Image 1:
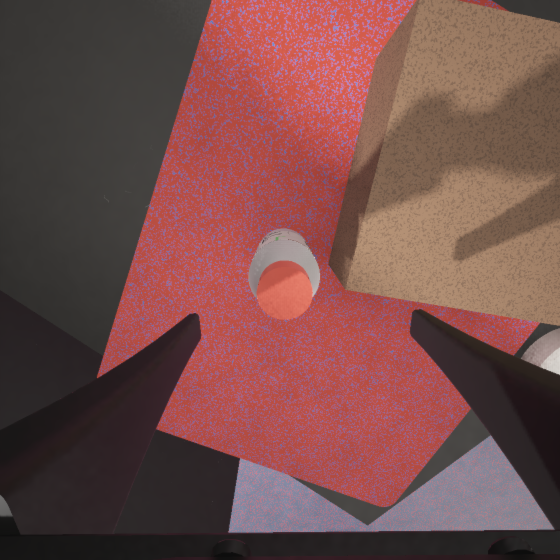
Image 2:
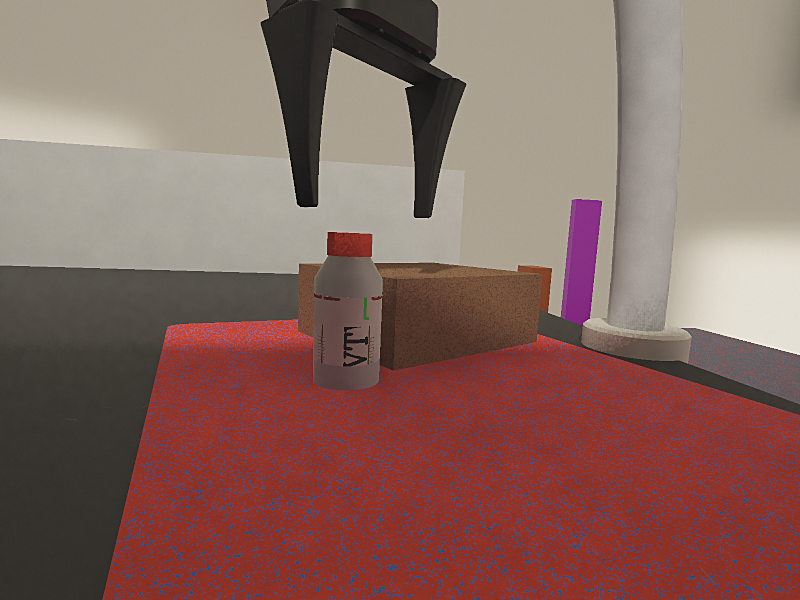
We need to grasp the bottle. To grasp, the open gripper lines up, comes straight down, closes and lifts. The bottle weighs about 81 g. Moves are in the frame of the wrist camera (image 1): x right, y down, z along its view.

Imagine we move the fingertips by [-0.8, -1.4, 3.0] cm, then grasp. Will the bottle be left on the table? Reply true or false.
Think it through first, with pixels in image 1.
Open fingertips: [201, 292] and [372, 289]
Their height above the table: 7.4 cm
Way in: clear.
The fingers overlap it by 2.0 cm from their tips.
Width at the pads: 3.2 cm
Once gripped, the pads press on it about 30° from head-on.
Weight: about 81 g
Center of mass: [283, 267], 0.6 cm horizontally from the middle of where it's gripped
The pads can hold that.
Answer: false
